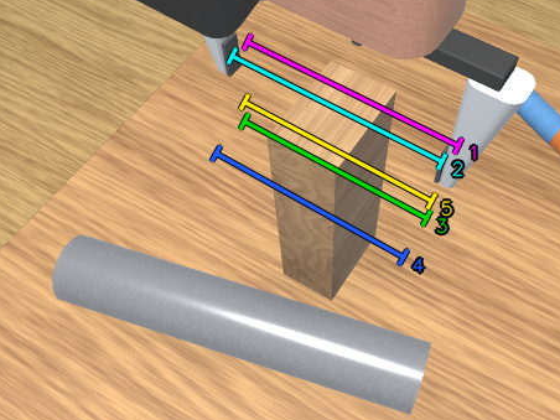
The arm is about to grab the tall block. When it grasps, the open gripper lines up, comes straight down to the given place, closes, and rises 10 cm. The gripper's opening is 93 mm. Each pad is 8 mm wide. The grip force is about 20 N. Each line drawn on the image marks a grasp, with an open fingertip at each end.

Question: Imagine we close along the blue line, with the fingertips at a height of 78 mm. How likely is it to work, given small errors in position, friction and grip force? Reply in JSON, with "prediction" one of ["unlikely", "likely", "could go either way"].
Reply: {"prediction": "likely"}
